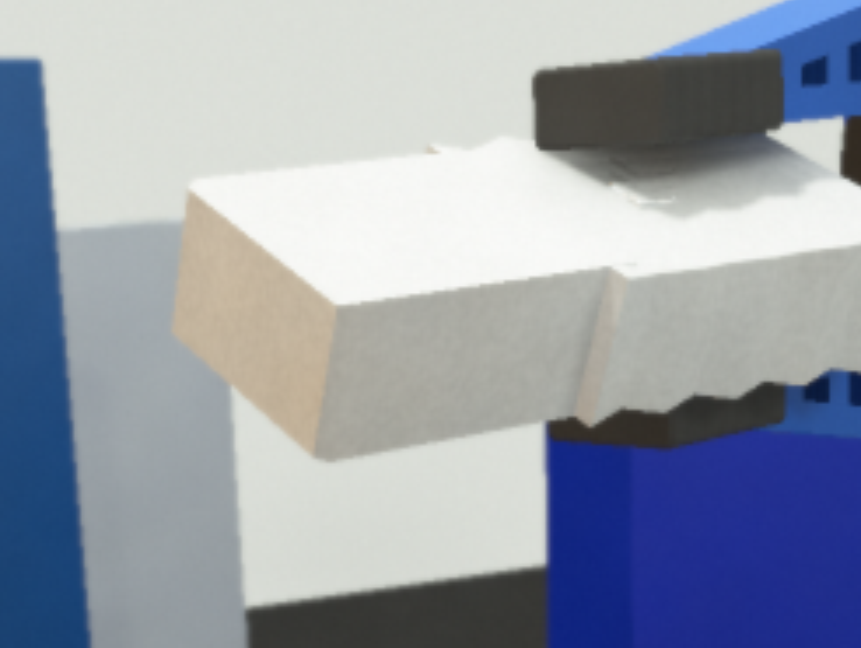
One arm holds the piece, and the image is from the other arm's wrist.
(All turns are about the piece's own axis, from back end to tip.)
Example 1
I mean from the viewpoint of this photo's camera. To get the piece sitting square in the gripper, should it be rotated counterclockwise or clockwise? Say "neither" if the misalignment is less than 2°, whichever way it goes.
Counterclockwise

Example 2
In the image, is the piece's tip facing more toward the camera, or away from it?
Toward
